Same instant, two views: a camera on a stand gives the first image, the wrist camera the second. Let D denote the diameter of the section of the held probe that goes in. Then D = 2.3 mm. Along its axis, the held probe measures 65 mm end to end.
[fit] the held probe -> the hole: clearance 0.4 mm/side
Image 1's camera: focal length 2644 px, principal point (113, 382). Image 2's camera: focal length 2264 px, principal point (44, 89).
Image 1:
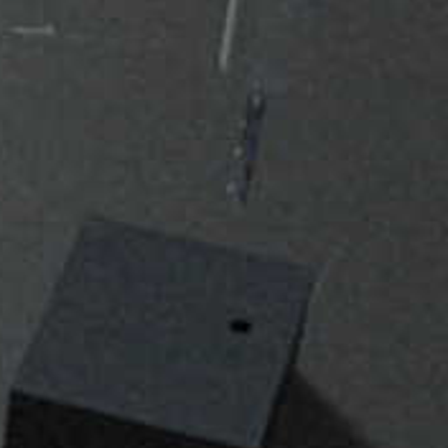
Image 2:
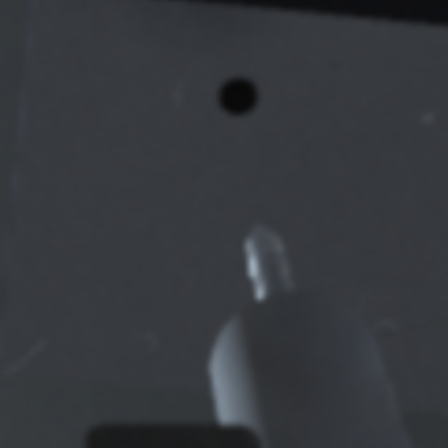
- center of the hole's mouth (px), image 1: (240, 326)
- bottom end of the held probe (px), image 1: (236, 211)
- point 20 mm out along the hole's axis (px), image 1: (263, 202)
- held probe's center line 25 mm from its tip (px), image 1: (265, 44)
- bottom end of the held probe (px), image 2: (258, 225)
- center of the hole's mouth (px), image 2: (238, 96)
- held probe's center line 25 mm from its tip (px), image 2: (301, 391)
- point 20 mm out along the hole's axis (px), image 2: (263, 195)
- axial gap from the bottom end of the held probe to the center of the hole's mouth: 17.8 mm
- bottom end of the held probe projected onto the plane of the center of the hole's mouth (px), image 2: (236, 135)
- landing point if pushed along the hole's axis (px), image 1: (216, 321)
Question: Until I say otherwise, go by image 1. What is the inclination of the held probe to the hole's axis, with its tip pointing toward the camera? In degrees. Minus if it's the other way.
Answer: -0.4
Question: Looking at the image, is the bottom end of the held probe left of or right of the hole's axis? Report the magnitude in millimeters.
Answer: left, 3.1 mm
